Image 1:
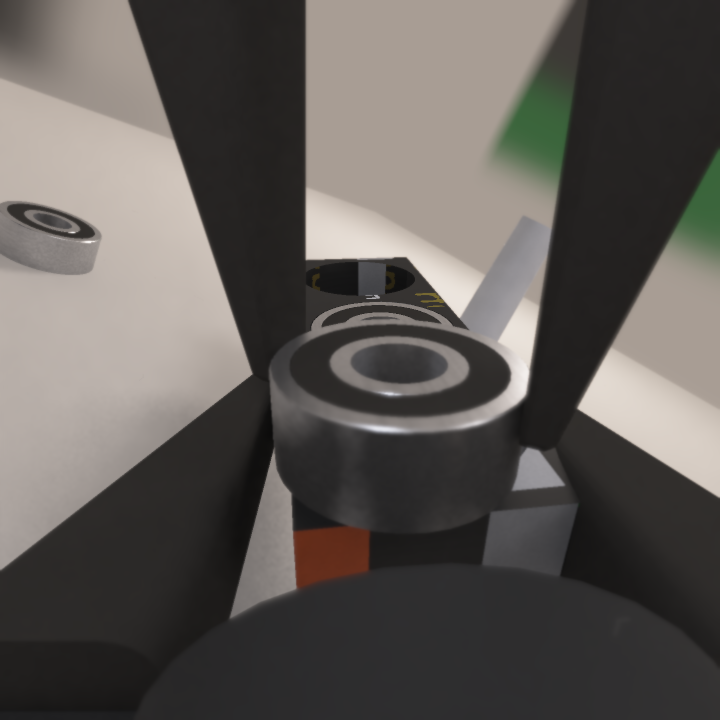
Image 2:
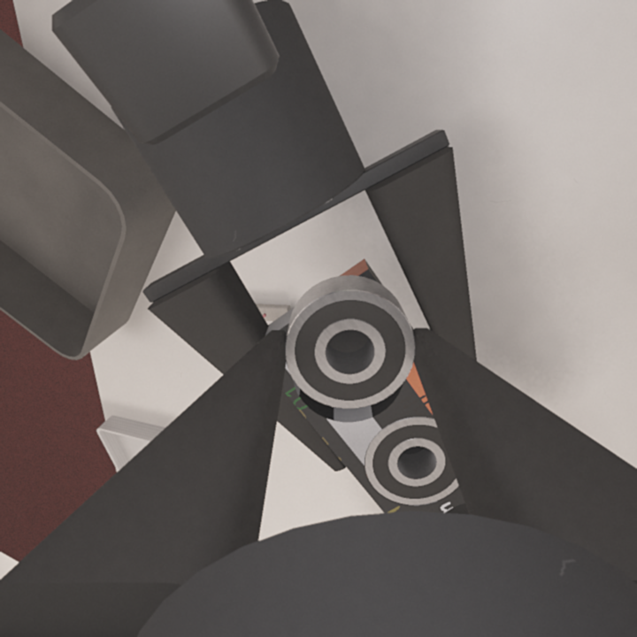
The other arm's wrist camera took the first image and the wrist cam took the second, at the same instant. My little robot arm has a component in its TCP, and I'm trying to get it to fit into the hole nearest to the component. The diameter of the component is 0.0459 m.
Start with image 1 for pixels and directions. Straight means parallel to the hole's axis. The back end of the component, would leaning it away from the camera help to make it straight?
No
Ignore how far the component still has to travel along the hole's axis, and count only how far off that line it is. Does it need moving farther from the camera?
Yes.
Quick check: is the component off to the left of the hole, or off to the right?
It's off to the left.
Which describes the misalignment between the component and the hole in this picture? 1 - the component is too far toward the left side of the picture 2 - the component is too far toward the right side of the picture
1
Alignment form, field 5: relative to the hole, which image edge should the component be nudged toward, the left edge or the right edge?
Right edge
